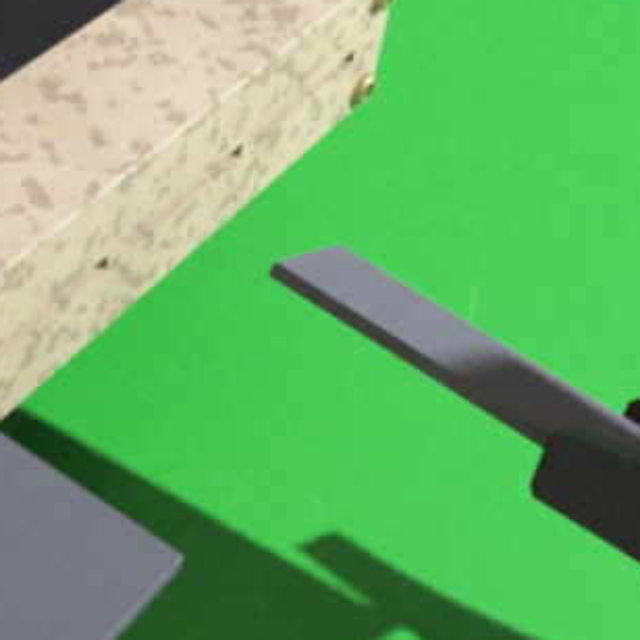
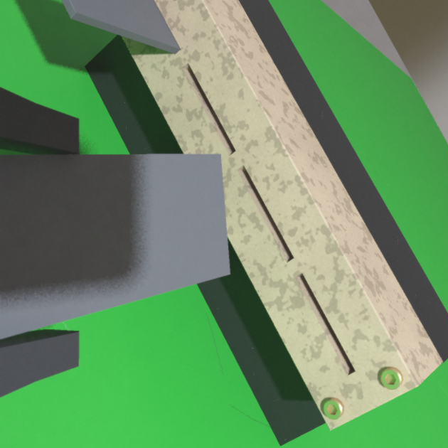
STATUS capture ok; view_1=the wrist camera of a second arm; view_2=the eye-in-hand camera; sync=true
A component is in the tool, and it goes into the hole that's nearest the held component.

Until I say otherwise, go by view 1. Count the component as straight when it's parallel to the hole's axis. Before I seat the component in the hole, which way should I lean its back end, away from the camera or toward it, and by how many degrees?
Toward the camera, by 5 degrees.
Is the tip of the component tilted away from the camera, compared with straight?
No
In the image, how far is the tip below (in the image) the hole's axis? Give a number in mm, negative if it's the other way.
-0.1
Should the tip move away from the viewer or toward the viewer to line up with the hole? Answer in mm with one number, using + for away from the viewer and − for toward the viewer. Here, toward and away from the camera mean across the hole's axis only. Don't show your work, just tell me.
0.1
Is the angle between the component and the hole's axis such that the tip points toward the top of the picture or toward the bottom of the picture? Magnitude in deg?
up, 3°
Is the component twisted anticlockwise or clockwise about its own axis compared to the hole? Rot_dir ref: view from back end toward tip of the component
clockwise
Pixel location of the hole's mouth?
[186, 195]
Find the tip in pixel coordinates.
[304, 258]
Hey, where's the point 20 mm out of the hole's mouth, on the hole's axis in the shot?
[289, 251]
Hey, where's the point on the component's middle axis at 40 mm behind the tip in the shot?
[532, 399]
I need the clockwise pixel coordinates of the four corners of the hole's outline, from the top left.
[128, 238], [243, 142], [240, 156], [126, 252]
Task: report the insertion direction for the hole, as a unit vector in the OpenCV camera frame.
[-0.77, -0.41, 0.48]
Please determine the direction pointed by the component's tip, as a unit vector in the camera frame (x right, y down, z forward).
[-0.77, -0.48, 0.41]
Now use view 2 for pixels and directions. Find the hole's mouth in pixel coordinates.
[265, 213]
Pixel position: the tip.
[222, 214]
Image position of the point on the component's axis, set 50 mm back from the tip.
[62, 237]
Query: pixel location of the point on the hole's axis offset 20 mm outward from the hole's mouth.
[227, 214]
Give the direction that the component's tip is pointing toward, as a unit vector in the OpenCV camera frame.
[0.44, -0.14, 0.89]
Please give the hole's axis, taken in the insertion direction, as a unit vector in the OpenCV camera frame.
[0.37, -0.07, 0.93]
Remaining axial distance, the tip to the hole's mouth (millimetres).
22.7 mm
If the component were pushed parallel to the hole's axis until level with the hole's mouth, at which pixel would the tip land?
[265, 213]
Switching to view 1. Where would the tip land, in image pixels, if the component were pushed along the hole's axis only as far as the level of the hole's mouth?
[186, 194]
